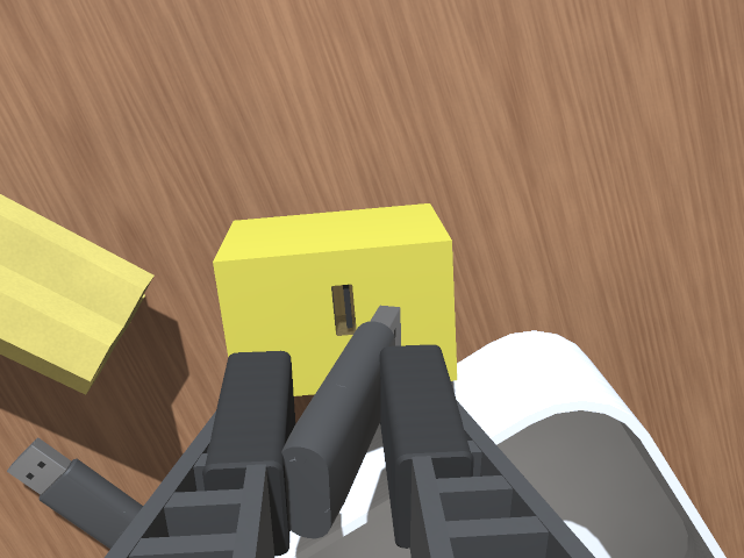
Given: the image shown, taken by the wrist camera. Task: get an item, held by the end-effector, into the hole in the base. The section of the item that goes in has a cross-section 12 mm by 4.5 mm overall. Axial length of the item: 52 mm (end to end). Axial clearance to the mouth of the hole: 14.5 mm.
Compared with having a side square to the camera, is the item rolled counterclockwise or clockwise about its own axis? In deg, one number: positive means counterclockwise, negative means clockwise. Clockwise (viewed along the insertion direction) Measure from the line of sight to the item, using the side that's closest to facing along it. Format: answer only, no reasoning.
25
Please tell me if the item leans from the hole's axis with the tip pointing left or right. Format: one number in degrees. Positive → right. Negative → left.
18
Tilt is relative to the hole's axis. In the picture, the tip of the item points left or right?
right
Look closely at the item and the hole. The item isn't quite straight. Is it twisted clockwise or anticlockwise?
clockwise
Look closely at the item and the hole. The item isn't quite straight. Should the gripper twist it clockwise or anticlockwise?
anticlockwise
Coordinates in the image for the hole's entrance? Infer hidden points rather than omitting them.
(344,310)
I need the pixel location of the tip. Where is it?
(390,332)
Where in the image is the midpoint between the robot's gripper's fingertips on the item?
(336,389)
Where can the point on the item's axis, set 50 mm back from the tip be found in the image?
(309,483)
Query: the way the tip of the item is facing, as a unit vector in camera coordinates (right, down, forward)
[0.25, -0.36, 0.90]
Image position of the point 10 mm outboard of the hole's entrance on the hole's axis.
(345,328)
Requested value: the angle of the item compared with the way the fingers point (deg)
19°
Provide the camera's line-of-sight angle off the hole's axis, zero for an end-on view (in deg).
22°
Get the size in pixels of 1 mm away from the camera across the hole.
4.1
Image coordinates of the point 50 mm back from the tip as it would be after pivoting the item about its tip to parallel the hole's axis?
(420,480)
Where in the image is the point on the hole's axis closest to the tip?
(345,337)
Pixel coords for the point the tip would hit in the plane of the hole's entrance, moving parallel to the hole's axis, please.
(384,306)
